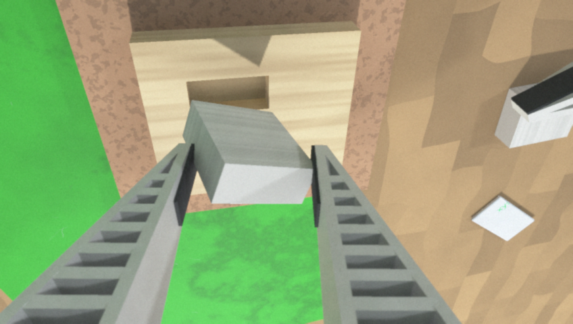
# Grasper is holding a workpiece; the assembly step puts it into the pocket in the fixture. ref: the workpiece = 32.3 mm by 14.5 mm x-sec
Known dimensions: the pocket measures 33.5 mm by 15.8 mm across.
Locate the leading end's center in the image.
(228, 123)
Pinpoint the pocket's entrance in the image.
(229, 95)
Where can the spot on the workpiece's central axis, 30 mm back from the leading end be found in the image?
(257, 170)
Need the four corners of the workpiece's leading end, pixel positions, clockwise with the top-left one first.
(191, 99), (272, 111), (260, 143), (182, 135)
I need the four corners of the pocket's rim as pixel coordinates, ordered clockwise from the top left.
(185, 81), (268, 75), (269, 108), (191, 115)
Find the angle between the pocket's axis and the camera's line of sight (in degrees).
29°
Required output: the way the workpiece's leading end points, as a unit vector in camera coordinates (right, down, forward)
[-0.41, -0.57, 0.71]
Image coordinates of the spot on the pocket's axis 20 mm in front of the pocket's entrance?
(234, 121)
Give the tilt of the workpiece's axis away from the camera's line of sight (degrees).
35°
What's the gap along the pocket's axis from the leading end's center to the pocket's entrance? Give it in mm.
21.1 mm
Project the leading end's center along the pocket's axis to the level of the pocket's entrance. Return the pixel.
(224, 96)
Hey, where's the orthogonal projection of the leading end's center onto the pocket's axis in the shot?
(234, 122)
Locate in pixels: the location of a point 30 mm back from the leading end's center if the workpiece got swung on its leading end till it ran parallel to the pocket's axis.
(237, 173)
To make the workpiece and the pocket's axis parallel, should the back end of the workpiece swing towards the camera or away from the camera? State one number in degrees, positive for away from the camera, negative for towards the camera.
-1
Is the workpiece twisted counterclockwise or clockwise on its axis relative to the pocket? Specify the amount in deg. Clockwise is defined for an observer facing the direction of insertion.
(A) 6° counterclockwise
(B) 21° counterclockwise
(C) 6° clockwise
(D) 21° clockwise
D
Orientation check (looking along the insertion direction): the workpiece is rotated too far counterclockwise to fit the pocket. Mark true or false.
False
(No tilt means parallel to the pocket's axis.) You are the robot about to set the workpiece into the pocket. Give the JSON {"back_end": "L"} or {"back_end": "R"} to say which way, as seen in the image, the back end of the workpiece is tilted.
{"back_end": "R"}
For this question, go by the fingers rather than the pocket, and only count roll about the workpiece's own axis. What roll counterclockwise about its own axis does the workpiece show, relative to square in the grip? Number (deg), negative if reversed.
-21
